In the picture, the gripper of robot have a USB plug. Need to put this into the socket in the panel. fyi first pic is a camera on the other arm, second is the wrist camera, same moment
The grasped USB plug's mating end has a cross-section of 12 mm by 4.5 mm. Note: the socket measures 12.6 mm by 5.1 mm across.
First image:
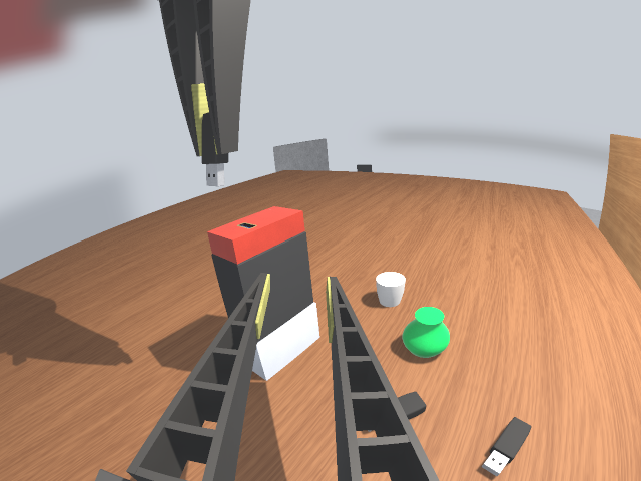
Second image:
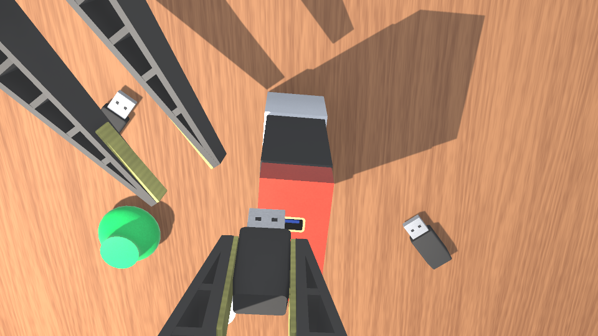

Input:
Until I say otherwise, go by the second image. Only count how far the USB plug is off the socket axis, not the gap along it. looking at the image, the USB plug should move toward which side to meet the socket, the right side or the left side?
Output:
the right side
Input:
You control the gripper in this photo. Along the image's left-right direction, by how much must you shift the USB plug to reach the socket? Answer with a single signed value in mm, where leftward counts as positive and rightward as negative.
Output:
-7.6 mm
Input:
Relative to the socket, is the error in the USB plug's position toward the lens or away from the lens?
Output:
Toward the lens
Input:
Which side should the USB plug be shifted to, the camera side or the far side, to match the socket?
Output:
The far side, 22.3 mm.
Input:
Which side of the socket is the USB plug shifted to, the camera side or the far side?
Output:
The camera side, 22.3 mm.
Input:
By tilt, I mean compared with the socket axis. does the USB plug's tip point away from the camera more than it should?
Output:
no
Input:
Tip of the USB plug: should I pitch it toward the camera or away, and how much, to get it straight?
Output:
Away, 9°
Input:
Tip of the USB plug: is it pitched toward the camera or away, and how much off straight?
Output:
Toward, 9°
